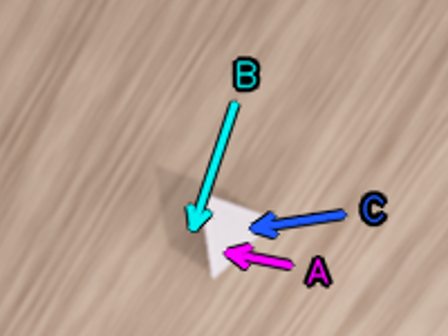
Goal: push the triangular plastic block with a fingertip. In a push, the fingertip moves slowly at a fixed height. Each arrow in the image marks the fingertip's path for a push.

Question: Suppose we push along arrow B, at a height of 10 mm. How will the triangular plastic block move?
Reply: It slides, and turns counterclockwise by about 70° (seen from above).

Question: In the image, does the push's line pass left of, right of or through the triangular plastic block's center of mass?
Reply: Left of it

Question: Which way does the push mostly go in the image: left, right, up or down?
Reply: down
